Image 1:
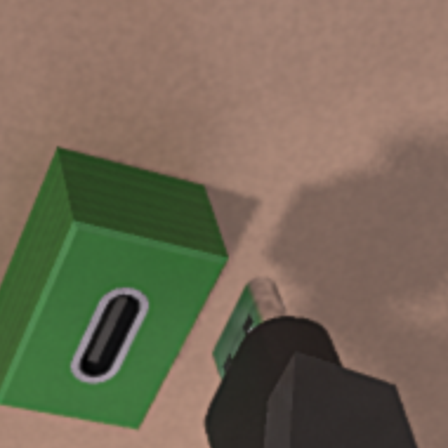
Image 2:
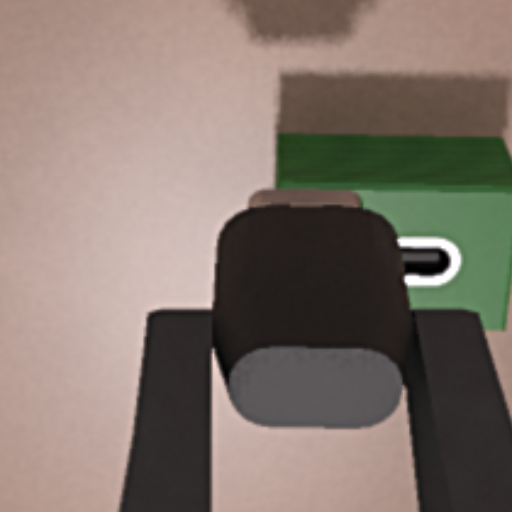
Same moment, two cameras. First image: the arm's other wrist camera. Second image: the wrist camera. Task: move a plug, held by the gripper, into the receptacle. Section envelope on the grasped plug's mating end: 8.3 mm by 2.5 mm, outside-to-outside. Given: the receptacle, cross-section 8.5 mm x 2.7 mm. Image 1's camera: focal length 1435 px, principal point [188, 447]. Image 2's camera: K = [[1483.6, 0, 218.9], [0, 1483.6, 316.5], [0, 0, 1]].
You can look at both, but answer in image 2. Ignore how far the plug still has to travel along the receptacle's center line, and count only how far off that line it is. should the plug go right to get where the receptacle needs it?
yes

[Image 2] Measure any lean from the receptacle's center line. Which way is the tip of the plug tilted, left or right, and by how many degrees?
Right, 2 degrees

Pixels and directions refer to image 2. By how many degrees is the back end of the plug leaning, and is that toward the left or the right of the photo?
2°, toward the left.

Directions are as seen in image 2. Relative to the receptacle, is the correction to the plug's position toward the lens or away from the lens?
Away from the lens

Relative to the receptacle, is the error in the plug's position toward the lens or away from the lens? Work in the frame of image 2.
Toward the lens

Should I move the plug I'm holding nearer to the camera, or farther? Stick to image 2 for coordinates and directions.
I should move it farther.
